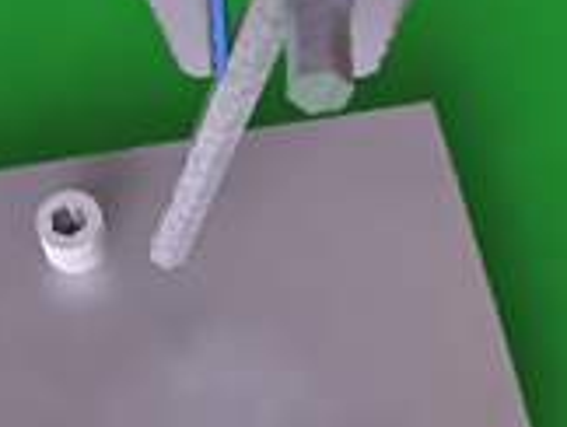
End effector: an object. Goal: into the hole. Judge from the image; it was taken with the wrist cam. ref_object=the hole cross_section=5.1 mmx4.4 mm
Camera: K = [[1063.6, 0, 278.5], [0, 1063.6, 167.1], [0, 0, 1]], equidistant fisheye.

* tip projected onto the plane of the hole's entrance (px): (170, 273)
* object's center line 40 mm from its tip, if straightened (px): (124, 47)
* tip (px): (166, 253)
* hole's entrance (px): (68, 220)
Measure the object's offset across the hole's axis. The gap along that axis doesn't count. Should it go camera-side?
No.
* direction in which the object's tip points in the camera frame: [-0.30, 0.56, 0.77]
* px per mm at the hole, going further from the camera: 6.7
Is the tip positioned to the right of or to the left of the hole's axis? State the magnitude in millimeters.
right, 10.5 mm
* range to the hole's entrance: 13.8 cm
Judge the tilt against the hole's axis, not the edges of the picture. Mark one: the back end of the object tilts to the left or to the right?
right
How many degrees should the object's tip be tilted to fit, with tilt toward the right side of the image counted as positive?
18°
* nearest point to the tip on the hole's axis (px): (60, 198)
